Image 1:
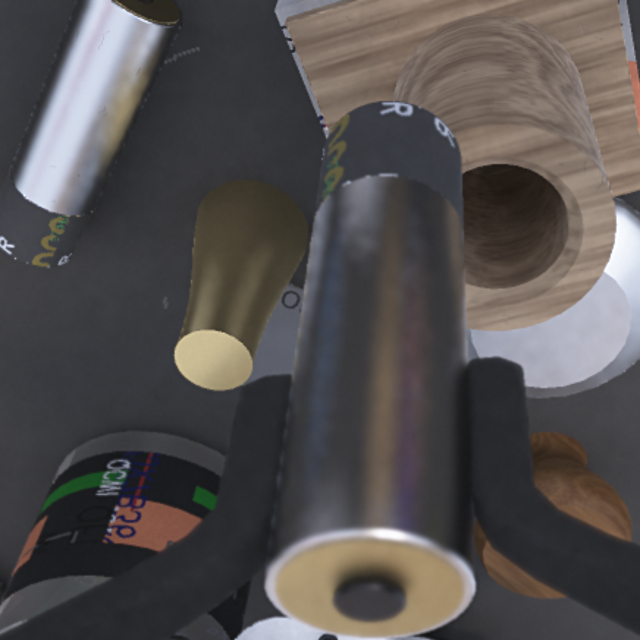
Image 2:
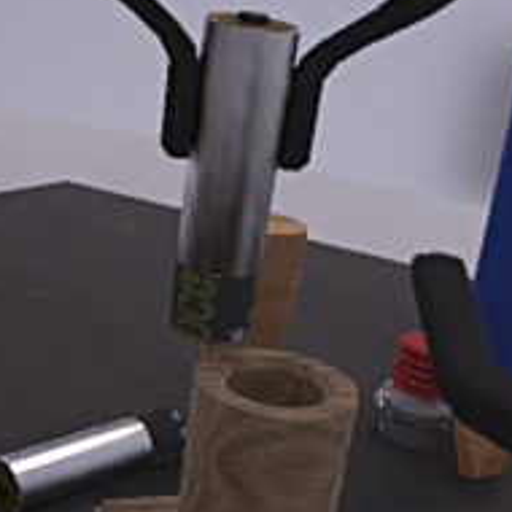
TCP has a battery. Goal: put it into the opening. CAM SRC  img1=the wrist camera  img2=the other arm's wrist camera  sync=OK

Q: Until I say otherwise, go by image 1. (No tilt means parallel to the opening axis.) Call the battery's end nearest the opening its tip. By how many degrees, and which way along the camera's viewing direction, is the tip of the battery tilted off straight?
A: 7° toward the camera

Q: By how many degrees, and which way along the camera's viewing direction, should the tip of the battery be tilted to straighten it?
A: 7° away from the camera

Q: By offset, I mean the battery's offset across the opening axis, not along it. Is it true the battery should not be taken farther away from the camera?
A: No

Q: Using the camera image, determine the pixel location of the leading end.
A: (392, 161)

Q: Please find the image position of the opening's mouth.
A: (498, 236)

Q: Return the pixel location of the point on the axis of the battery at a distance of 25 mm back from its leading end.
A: (386, 287)

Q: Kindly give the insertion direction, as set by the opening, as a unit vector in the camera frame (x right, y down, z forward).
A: [-0.01, -0.67, 0.74]

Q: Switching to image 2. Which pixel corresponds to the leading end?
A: (210, 324)

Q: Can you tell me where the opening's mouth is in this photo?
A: (276, 380)

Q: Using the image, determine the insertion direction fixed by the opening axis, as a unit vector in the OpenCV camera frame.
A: [-0.13, 0.93, 0.34]

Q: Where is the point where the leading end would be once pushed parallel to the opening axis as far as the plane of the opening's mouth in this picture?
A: (207, 347)

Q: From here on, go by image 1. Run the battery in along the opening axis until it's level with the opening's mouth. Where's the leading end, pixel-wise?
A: (394, 143)
